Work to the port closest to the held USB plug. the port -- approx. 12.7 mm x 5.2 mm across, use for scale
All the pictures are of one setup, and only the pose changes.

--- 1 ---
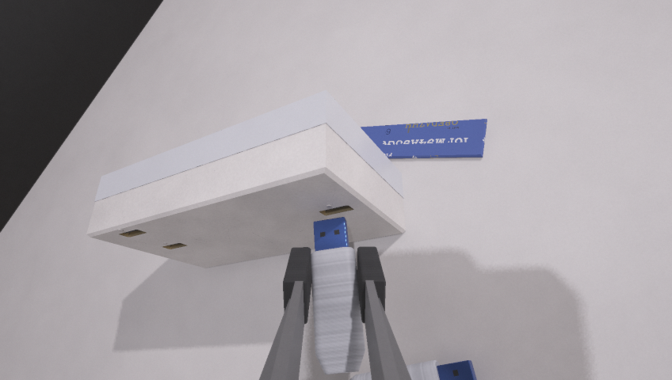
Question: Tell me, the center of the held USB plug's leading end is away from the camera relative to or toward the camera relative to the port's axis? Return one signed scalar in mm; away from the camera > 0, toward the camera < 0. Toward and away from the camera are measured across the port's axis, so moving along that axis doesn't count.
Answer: +0.5
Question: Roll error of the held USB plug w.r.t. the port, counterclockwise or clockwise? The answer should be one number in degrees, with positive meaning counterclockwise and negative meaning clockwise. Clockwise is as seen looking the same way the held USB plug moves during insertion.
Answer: -17
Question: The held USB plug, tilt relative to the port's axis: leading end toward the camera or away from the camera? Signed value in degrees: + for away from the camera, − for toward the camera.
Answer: +2
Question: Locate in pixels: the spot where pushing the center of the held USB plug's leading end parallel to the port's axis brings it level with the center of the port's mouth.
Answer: [329, 211]

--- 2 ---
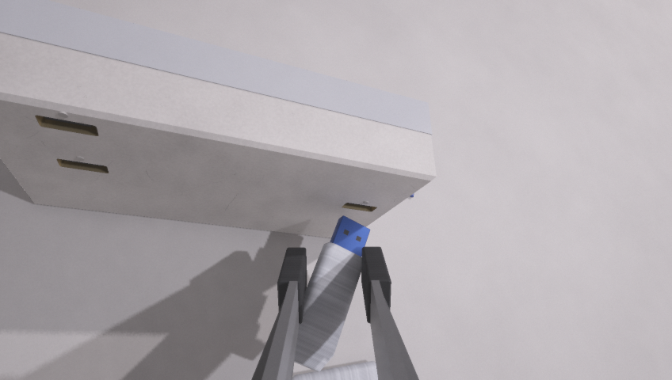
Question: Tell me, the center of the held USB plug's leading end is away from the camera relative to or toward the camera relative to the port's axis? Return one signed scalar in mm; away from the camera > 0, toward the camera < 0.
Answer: +3.8
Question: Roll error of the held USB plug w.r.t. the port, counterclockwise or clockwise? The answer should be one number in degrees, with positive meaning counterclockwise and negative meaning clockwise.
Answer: -1
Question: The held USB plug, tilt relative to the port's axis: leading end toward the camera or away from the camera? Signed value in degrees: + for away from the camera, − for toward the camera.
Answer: +7
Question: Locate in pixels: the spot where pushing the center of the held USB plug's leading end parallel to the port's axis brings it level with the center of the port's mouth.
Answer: [354, 211]

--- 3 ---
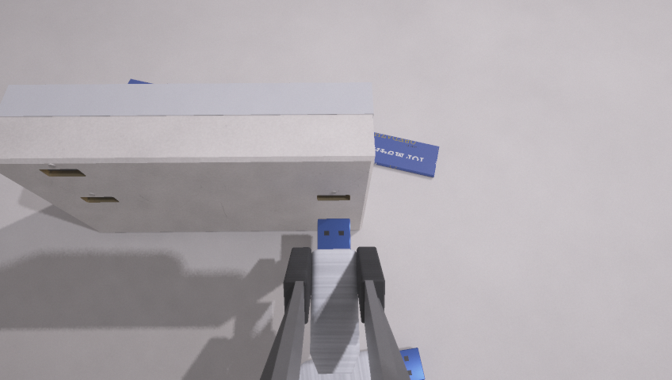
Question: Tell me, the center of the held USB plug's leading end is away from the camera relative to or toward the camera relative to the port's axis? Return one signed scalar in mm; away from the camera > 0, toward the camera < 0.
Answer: 0.0
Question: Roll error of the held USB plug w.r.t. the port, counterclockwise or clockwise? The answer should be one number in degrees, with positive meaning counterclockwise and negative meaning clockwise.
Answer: 0
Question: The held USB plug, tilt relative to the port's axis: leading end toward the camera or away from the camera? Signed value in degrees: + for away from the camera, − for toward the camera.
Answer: 0
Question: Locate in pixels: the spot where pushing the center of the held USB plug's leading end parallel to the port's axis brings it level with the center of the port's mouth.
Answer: [333, 197]

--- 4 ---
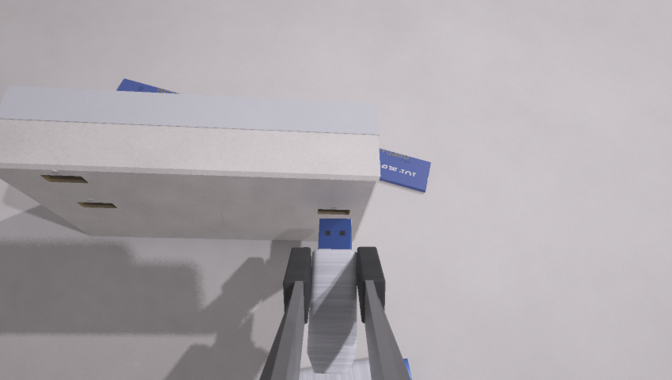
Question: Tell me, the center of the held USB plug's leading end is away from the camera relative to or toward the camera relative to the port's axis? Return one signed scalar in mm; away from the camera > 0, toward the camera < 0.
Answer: -5.8
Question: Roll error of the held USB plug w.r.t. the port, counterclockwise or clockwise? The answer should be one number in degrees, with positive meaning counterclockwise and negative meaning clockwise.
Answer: +8
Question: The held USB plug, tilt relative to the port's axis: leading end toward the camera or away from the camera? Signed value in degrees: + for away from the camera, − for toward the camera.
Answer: 0
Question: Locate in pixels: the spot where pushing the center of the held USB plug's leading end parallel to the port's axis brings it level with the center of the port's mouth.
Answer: [335, 206]

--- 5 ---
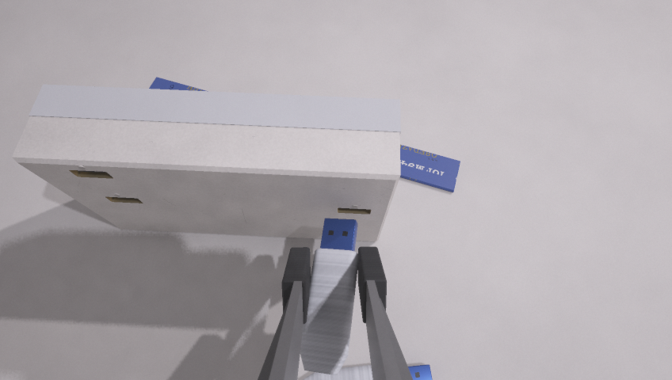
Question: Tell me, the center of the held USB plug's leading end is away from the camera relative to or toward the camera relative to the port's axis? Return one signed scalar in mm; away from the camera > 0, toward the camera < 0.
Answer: -2.7
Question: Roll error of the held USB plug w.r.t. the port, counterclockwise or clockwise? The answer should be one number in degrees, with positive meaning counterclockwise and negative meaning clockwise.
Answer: +13
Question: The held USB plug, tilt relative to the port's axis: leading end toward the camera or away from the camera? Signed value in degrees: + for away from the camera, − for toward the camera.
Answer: -1
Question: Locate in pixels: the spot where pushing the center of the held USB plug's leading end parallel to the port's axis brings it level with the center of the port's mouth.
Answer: [341, 208]

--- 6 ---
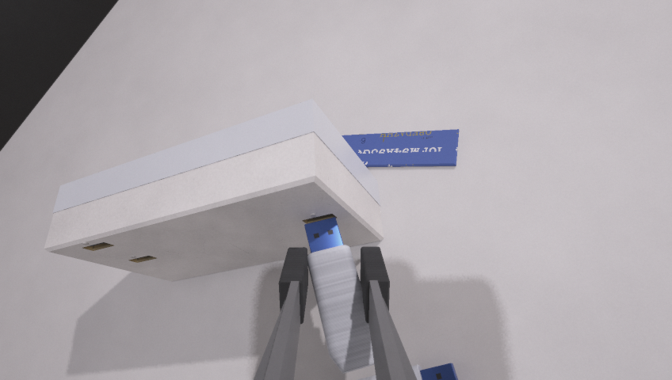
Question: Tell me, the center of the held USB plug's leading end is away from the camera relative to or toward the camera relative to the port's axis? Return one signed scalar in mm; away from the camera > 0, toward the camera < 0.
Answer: +0.3
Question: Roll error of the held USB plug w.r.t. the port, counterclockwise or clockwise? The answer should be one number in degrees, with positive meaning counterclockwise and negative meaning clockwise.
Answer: -24
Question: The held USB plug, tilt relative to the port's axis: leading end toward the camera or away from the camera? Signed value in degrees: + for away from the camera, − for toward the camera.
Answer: +4
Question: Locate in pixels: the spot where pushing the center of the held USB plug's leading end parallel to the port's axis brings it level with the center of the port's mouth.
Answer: [319, 219]

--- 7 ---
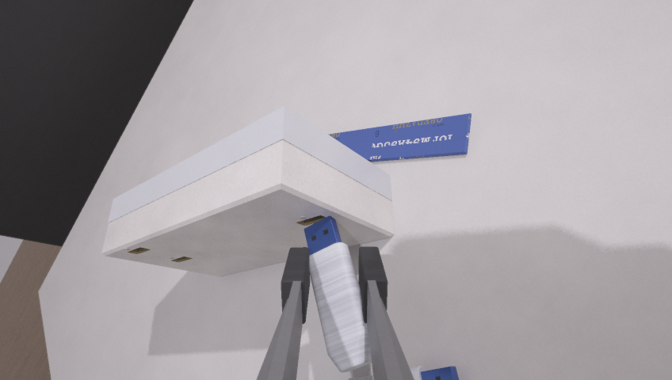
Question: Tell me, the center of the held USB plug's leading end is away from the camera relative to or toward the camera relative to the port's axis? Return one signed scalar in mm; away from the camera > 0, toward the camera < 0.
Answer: -1.6
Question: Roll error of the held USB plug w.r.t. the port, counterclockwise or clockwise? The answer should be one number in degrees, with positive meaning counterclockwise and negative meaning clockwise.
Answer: -10
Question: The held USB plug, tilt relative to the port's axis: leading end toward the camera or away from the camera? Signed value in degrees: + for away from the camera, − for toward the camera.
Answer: +11
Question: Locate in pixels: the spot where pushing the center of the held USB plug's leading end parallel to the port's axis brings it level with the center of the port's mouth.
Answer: [319, 219]

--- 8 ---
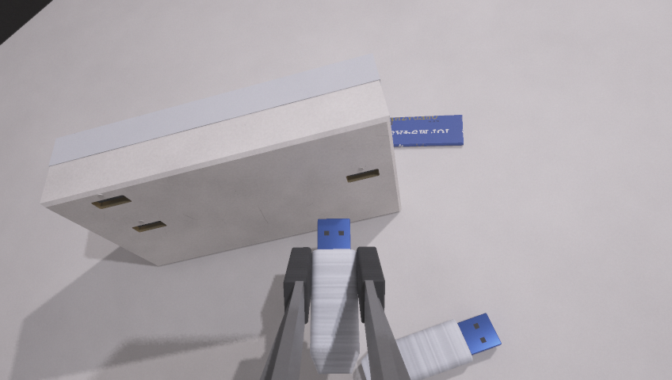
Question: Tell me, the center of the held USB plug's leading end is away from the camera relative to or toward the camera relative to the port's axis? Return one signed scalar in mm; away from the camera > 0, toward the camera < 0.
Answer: +3.1
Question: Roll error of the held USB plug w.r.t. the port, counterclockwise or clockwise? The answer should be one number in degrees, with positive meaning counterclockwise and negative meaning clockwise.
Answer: -11
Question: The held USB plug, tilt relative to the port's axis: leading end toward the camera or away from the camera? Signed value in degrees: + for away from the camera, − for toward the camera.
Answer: -5
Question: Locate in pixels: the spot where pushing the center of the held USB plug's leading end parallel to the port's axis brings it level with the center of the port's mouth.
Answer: [328, 186]
